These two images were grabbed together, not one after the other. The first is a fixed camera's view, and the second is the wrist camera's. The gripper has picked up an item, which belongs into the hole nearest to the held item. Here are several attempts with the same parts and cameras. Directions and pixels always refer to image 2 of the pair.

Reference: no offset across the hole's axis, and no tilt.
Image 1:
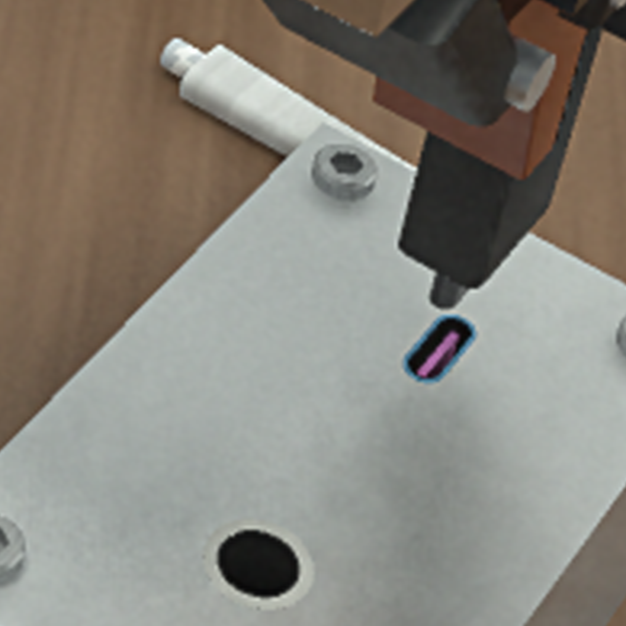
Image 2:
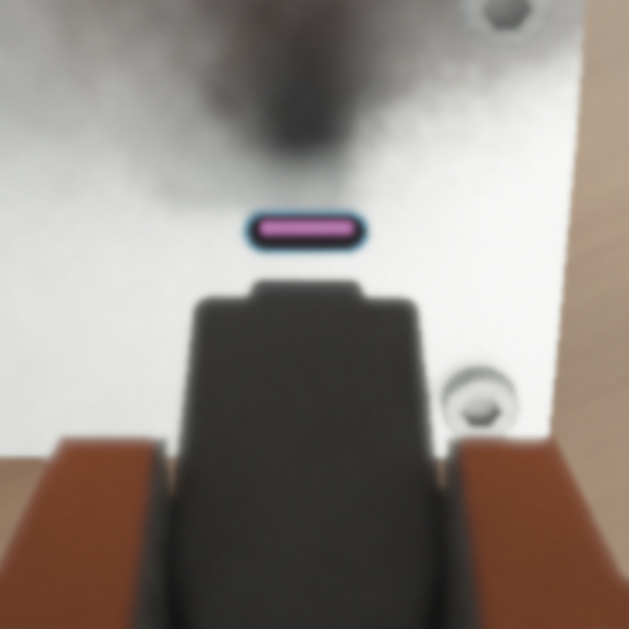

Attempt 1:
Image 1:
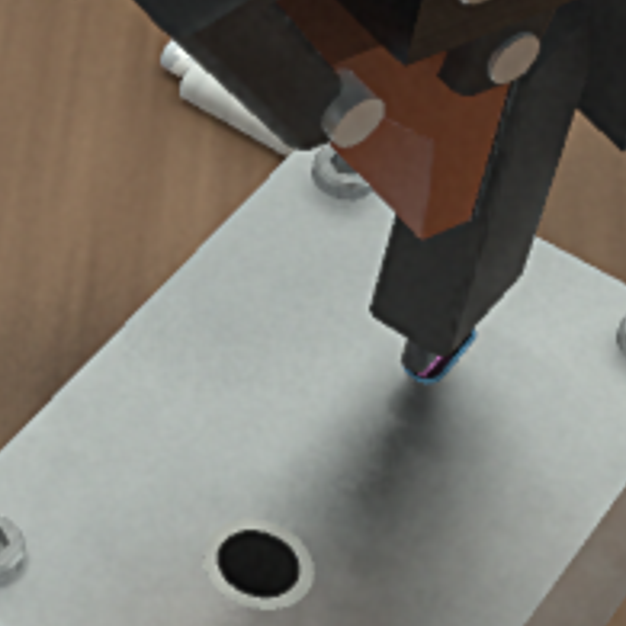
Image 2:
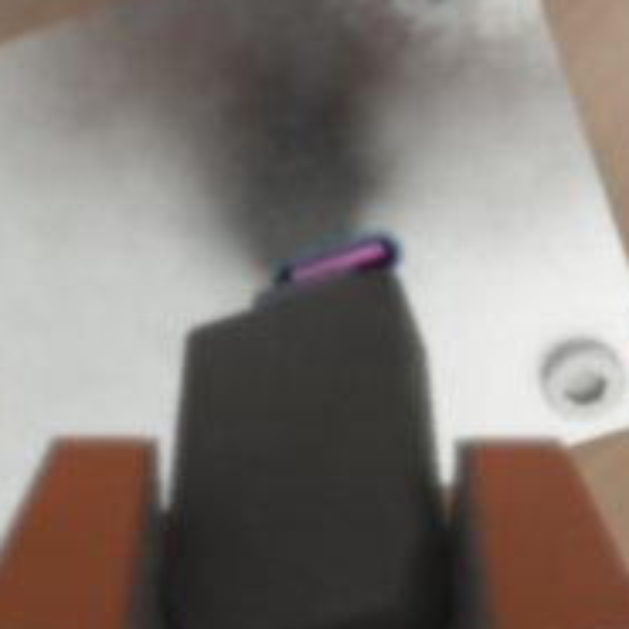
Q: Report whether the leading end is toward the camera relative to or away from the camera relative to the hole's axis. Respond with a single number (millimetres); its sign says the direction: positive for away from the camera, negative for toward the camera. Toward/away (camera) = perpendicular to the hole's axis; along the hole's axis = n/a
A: +1
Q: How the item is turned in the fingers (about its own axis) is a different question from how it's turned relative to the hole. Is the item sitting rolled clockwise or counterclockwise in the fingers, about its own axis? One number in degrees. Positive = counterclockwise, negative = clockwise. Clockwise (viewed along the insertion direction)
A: +19.6
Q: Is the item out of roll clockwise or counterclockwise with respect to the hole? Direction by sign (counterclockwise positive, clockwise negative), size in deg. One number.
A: -1.7
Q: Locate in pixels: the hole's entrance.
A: (337, 268)
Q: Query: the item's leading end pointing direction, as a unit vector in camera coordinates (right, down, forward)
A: [0.00, -0.55, 0.84]

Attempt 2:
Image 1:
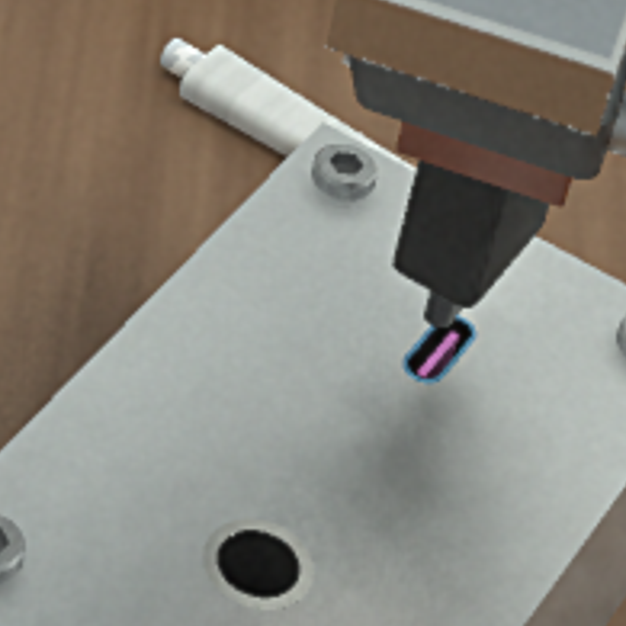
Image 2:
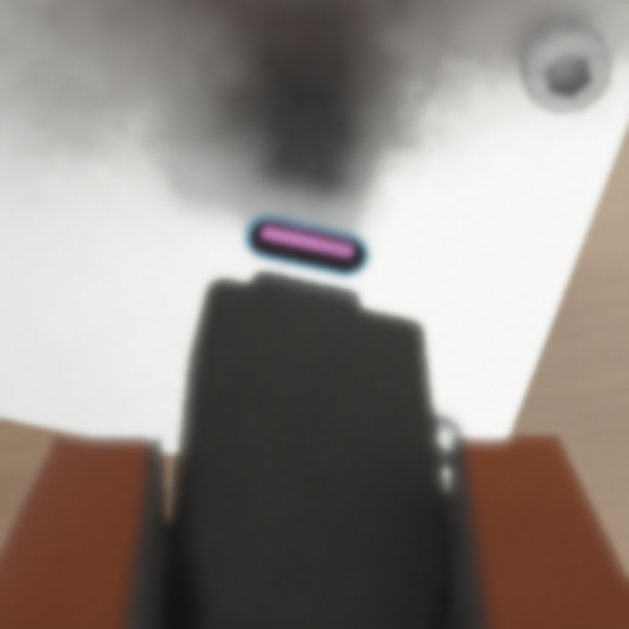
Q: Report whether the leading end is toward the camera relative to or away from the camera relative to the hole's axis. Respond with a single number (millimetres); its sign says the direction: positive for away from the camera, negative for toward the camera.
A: 0
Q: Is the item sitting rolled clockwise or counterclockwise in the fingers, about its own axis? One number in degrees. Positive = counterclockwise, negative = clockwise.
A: -14.2
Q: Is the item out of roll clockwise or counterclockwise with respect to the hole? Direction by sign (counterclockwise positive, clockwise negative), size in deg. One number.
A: 0.0
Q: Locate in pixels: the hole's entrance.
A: (307, 247)
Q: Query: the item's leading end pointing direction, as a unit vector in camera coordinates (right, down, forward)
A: [0.00, -0.55, 0.84]
